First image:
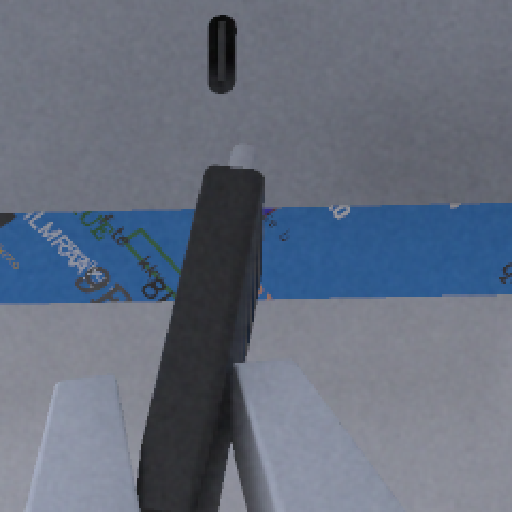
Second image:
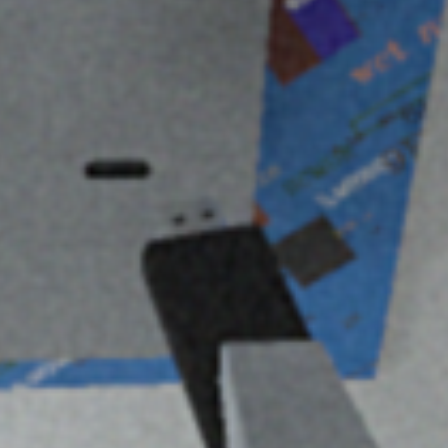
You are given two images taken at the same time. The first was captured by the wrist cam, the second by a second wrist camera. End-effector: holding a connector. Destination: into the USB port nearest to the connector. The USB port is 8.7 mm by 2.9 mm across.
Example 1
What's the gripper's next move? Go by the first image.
Tilt the connector's rear end 12° right and 11° closer to the camera, pivoting on its leading end. Shift the connector 1.1 mm left and 7.9 mm closer to the camera. Then push it straight in.
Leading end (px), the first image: [244, 174]
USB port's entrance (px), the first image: [221, 55]
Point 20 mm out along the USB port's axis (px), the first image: [230, 149]
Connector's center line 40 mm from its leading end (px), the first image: [179, 489]
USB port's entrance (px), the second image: [117, 170]
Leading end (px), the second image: [184, 205]
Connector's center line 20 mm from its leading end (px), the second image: [234, 328]
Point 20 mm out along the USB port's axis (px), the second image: [124, 264]
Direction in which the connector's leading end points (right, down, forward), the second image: [-0.29, -0.80, 0.52]
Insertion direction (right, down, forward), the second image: [-0.09, -0.71, 0.70]
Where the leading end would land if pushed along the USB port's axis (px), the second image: [178, 156]
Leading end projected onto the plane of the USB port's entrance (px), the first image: [239, 123]
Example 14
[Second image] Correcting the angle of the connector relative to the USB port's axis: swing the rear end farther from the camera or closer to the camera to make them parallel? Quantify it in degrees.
Closer, 12°
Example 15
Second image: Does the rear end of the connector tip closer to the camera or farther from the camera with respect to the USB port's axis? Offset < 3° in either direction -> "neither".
Farther
